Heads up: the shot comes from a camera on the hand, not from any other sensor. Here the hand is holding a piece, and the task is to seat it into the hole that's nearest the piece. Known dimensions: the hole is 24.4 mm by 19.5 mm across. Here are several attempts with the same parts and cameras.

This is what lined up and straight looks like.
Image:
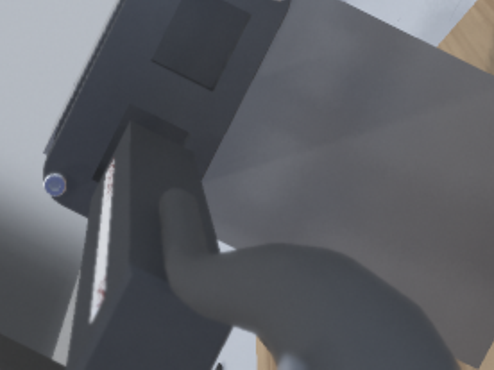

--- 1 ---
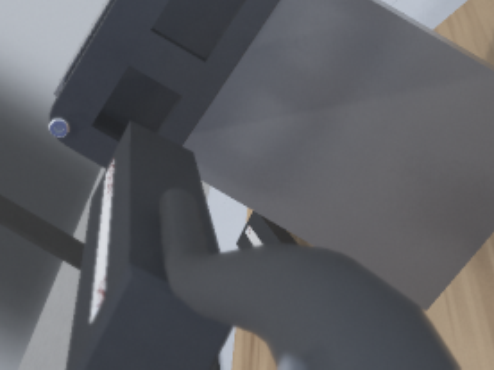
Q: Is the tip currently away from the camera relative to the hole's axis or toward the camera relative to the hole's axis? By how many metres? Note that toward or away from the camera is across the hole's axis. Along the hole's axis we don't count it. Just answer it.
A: 0.0017 m away
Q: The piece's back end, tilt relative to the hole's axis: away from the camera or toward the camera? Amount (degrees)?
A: 9° toward
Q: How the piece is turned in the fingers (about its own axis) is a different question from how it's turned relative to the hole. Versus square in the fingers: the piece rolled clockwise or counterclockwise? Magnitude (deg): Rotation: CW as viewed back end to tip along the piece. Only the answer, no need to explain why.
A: 0°
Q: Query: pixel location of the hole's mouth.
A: (136, 111)
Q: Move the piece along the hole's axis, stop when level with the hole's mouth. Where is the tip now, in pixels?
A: (147, 118)
